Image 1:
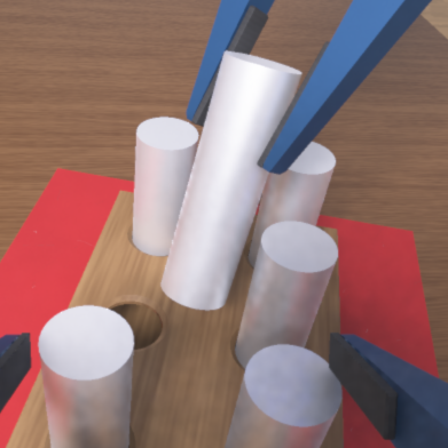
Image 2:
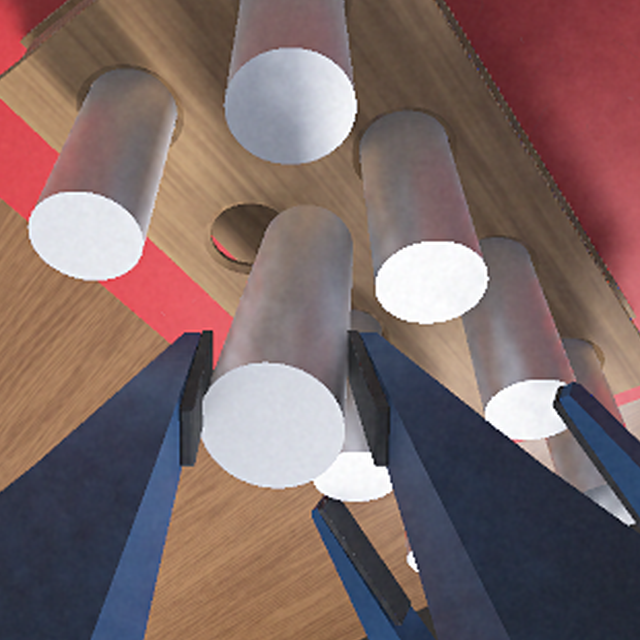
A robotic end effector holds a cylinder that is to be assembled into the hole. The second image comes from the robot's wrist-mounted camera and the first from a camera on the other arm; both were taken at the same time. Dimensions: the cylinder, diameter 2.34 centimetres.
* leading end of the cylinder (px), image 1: [193, 291]
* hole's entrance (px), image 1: [130, 321]
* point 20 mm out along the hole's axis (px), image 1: [132, 284]
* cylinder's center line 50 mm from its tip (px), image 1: [235, 155]
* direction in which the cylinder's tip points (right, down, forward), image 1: [-0.24, 0.88, 0.42]
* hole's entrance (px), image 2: [250, 239]
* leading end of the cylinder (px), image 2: [307, 248]
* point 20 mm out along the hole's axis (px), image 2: [247, 285]
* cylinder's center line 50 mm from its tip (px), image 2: [288, 341]
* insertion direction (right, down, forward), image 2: [0.03, -0.62, 0.78]
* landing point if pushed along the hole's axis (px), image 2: [307, 200]
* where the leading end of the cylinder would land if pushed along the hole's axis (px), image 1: [188, 329]

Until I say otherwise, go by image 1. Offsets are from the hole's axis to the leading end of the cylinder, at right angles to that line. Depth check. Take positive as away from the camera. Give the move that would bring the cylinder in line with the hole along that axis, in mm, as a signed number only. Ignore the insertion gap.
+1

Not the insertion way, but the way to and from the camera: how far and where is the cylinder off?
1 mm too close to the camera

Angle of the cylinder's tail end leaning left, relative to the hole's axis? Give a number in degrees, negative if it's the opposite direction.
-9

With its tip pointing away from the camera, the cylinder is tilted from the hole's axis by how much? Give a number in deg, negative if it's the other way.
-17

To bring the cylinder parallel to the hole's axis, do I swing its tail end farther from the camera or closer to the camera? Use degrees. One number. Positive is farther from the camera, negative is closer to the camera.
-17
